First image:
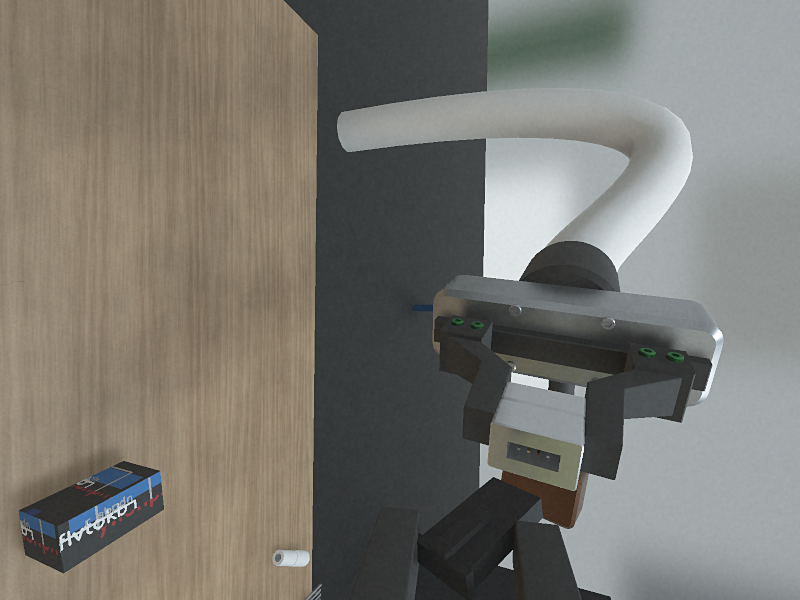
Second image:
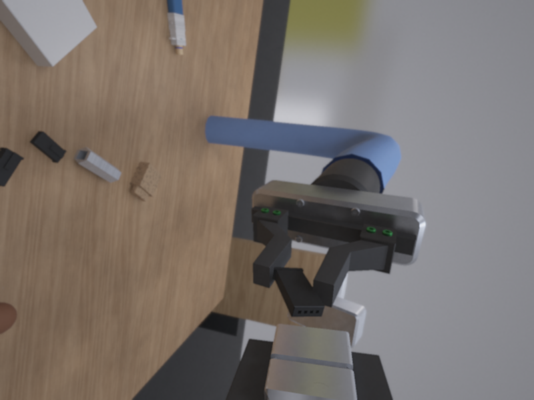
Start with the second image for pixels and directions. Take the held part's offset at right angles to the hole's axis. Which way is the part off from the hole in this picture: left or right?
left
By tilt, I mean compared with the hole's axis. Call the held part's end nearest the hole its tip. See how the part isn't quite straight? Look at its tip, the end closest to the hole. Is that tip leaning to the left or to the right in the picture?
Right
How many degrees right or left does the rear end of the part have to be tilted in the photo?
24° right.
